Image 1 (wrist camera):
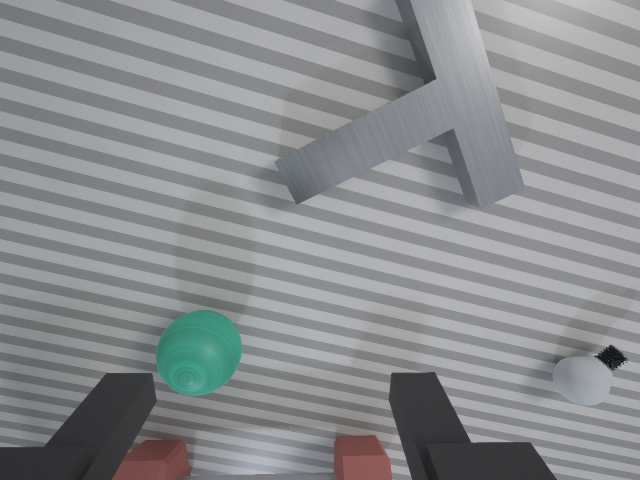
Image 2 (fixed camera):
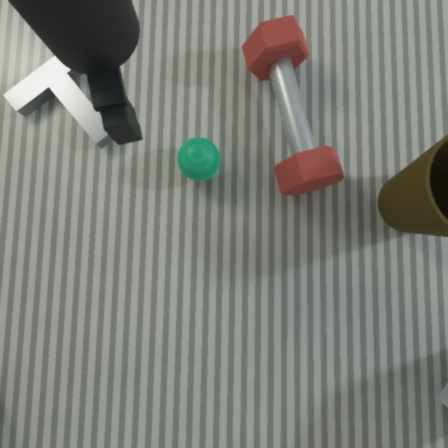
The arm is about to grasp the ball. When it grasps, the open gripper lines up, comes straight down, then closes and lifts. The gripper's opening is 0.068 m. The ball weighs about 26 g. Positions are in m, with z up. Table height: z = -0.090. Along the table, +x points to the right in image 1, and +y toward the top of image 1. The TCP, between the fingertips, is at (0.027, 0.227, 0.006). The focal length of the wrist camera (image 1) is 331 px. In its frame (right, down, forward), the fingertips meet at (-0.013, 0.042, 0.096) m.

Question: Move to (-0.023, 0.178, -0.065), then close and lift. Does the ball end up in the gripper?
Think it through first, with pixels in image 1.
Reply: Open fingertips: (134, 366) and (262, 366)
Their height above the table: 0.025 m
Way in: clear.
The fingers overlap it by 0.018 m from their tips.
Width at the pads: 0.041 m
Once gripped, the pads press on it about 10° from head-on.
Weight: about 26 g
Center of mass: (200, 351), 0.007 m horizontally from the middle of where it's gripped
The pads can hold that.
Answer: Yes.

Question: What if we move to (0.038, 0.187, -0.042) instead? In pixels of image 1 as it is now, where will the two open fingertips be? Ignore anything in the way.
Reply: (238, 381) and (384, 380)

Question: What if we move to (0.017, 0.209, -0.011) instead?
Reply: (156, 391) and (348, 391)

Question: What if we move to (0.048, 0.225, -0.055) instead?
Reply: (260, 293) and (405, 293)

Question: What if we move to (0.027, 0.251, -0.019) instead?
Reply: (178, 274) and (377, 275)

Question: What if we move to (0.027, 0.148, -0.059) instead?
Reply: (230, 417) and (353, 416)
